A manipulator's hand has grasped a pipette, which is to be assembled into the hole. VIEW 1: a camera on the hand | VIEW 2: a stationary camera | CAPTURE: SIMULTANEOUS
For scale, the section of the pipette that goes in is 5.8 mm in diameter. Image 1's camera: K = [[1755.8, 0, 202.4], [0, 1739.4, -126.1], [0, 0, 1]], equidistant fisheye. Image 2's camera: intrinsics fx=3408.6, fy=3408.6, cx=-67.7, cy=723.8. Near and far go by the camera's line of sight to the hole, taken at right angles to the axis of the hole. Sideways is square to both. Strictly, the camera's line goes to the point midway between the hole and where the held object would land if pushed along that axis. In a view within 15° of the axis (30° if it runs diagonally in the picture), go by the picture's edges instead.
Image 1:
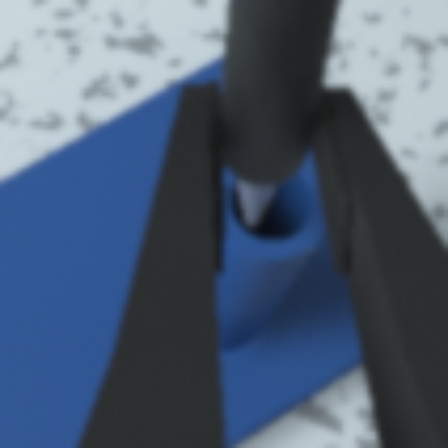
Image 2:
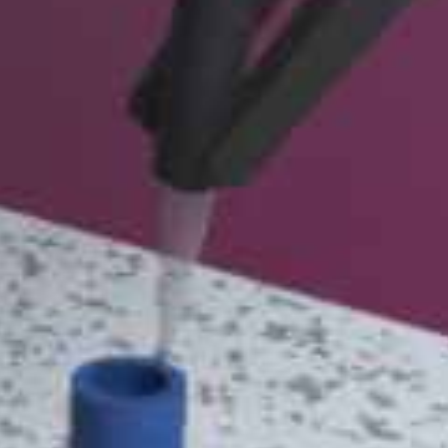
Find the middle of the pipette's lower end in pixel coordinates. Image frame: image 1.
(252, 220)
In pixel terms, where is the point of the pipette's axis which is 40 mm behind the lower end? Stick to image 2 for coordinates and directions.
(211, 27)
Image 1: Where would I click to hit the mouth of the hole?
(271, 201)
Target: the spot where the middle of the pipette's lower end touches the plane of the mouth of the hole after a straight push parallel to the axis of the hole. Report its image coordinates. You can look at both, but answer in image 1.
(249, 225)
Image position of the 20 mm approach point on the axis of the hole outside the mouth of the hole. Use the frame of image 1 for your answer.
(306, 133)
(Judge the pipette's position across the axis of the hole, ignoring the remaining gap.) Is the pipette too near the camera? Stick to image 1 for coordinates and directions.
Yes
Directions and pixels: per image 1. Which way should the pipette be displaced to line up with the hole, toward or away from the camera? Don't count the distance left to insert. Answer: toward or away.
away
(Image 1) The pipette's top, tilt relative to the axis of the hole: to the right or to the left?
left
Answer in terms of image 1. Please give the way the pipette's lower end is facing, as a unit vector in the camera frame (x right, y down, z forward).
[-0.02, 0.48, 0.88]
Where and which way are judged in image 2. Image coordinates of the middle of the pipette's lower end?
(162, 368)
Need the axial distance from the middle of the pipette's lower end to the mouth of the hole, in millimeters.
1.6 mm
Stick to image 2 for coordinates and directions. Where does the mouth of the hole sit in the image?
(128, 380)
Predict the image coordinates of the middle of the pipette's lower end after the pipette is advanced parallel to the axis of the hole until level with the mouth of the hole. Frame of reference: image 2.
(161, 381)
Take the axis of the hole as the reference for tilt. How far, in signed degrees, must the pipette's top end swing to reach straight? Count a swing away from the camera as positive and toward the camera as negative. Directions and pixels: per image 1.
+4°
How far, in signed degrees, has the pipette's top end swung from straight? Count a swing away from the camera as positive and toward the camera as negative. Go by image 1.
-4°
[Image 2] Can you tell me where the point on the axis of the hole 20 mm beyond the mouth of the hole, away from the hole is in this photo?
(135, 208)
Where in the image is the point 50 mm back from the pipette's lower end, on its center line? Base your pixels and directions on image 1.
(279, 28)
